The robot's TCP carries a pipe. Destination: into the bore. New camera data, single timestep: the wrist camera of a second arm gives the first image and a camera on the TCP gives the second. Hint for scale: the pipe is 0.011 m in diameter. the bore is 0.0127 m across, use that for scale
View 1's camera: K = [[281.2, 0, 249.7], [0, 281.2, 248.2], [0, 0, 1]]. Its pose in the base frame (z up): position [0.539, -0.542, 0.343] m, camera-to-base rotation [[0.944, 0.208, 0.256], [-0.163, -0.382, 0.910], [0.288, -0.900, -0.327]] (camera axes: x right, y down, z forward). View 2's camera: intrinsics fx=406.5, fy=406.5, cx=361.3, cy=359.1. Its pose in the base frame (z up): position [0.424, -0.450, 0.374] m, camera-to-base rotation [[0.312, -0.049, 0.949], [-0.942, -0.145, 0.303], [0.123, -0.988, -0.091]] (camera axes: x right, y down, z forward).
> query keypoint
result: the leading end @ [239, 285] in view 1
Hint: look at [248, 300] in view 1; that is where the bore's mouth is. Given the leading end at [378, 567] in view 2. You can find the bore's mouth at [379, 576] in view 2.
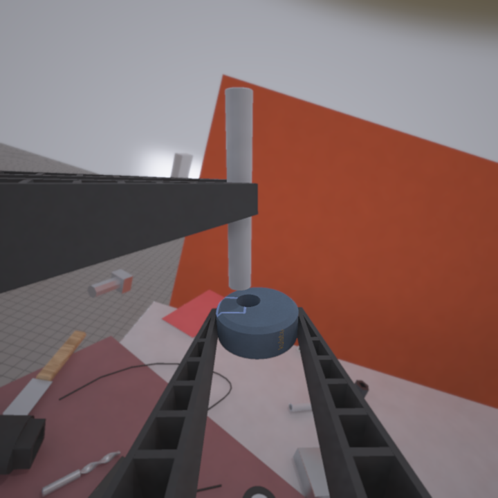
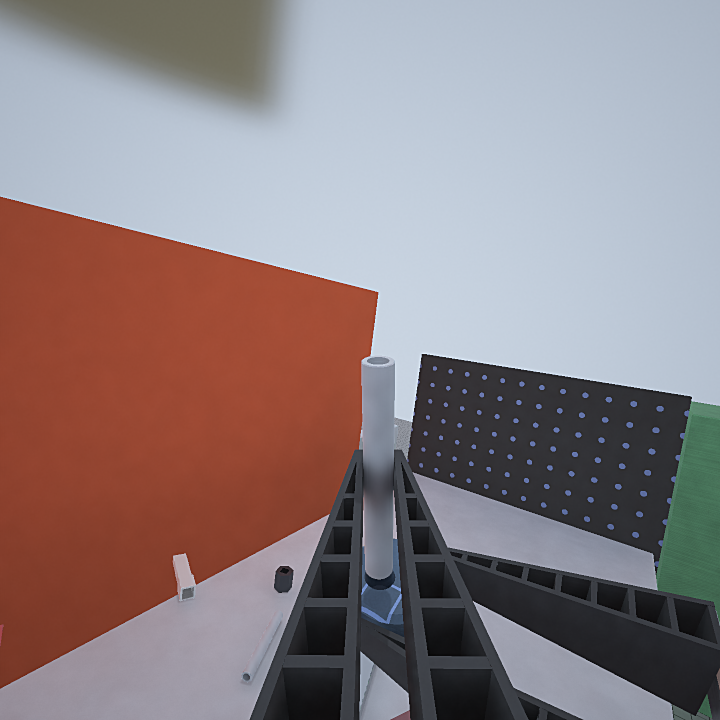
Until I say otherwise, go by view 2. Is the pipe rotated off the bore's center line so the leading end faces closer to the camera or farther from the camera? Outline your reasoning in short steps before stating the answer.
If it were straight, the pipe would be seen about 42° from end-on
It's seen about 43° from end-on
Its rear end leans 43 - 42 = 1° farther from the camera, so its leading end points closer to the camera
So: closer

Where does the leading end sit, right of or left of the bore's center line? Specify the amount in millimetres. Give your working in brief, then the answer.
Leading end at [378, 567], bore at [379, 576]
Gap along the axis ≈ 9.7 mm
Pushed straight in, it lands at [378, 585]
Its miss has a component of 1.0 px left
Scale that way ≈ 2.45 px/mm
Offset = 1.0 / 2.45 = 0.4 mm
So: left, 0.4 mm

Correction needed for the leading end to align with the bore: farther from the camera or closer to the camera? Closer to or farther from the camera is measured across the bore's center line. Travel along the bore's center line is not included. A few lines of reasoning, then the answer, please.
View 2: leading end at [378, 567], bore at [379, 576]
View 1: leading end at [239, 285], bore at [248, 300]
Let g be the gap along the axis, d the offset away from view 2's camera, and s the offset to the right in view 2
s ≈ -0.4 mm
In view 2 it looks 3.1 mm out along the axis: 0.66 g + 0.76 d = 3.1
In view 1 it looks -4.1 mm across the axis (right is positive): 0.9 d + 0.43 s = -4.1
Solving: g = 9.7 mm, d = -4.4 mm
So: farther
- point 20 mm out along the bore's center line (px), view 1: [247, 265]
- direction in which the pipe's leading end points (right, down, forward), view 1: [-0.01, 0.94, 0.34]
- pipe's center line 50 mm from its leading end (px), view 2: [378, 458]
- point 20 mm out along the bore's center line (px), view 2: [379, 538]
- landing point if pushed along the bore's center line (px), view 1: [240, 302]

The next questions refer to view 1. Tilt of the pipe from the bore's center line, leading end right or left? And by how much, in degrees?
left, 1 degree

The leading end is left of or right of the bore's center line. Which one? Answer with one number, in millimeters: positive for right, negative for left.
-4.1

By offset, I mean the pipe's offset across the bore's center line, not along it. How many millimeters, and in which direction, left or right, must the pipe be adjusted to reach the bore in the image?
4.1 mm, right
